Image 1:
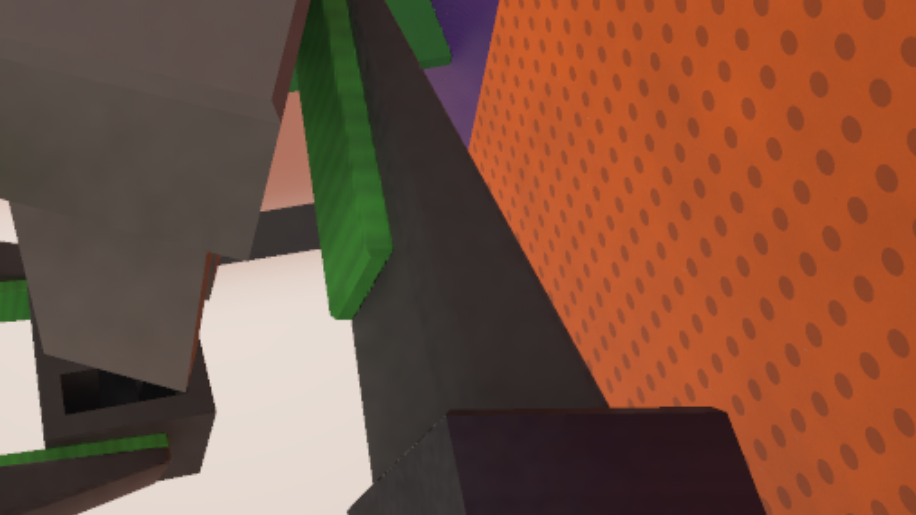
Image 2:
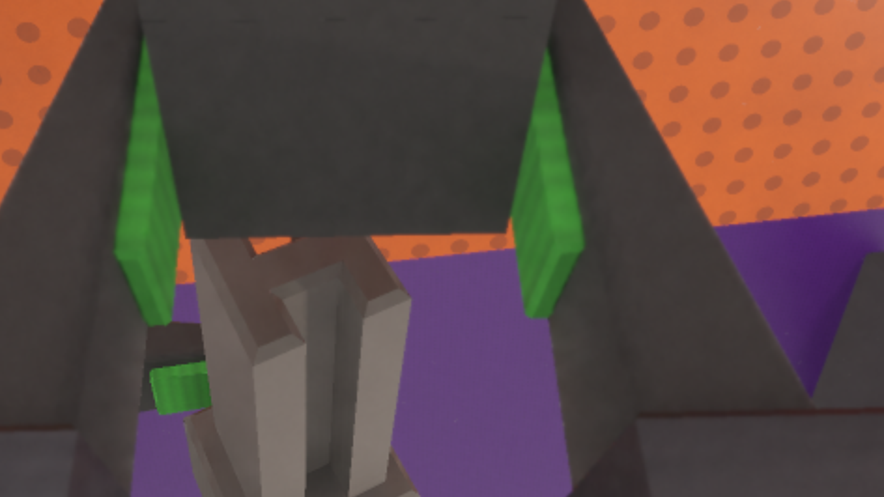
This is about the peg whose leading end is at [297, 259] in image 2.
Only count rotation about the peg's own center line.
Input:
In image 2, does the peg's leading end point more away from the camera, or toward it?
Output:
toward
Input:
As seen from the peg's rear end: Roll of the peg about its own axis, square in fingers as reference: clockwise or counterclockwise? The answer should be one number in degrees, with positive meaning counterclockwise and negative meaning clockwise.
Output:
-16
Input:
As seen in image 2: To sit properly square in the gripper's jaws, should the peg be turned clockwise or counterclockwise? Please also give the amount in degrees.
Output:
clockwise, 16 degrees
